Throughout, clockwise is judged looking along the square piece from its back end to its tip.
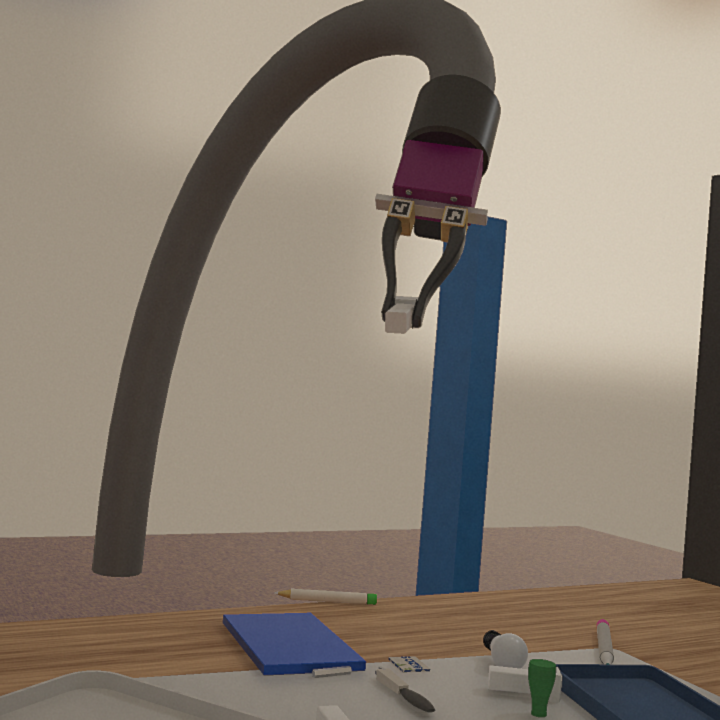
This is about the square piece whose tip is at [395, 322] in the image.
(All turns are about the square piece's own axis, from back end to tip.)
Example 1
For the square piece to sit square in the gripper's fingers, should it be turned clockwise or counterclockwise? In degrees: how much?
6 degrees counterclockwise
